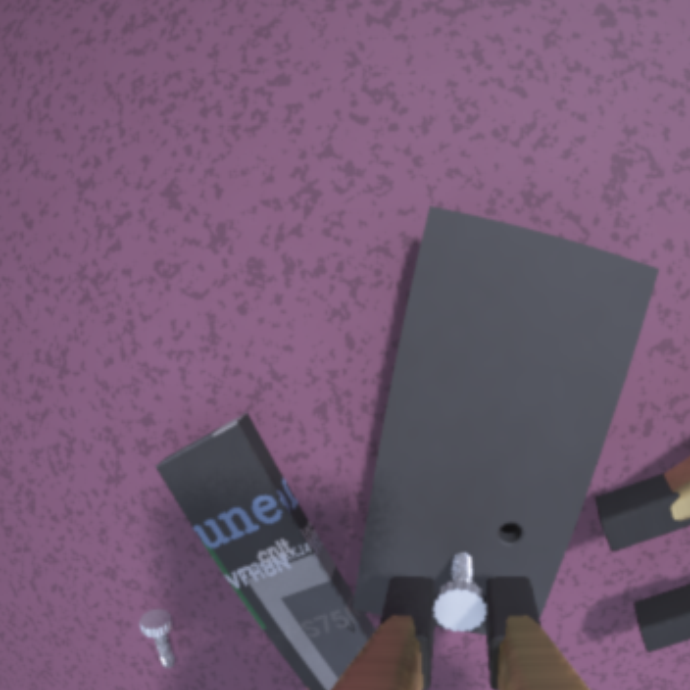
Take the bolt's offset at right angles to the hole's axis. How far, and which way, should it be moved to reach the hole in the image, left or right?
12.6 mm right
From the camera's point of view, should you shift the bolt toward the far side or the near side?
The near side
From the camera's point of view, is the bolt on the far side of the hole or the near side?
The far side
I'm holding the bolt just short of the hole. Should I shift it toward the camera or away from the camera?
I should shift it toward the camera.
